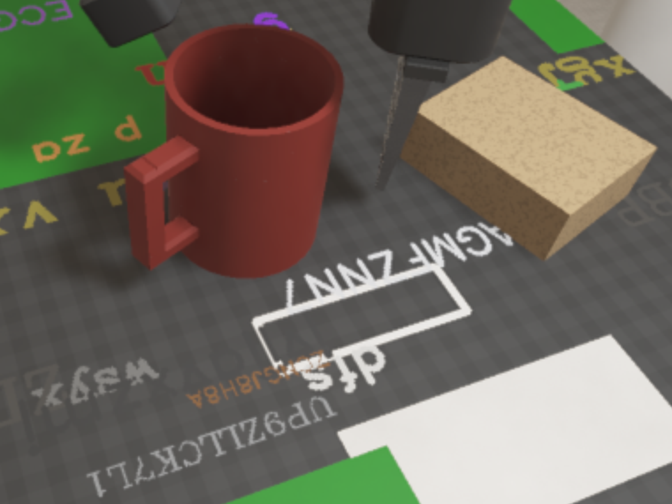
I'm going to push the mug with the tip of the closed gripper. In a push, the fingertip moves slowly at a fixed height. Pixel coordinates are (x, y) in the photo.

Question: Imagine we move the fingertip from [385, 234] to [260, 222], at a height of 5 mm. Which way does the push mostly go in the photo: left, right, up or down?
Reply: left

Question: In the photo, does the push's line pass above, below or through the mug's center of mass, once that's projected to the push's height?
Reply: Through it

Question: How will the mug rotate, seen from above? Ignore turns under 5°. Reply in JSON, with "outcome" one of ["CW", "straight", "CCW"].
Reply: {"outcome": "straight"}
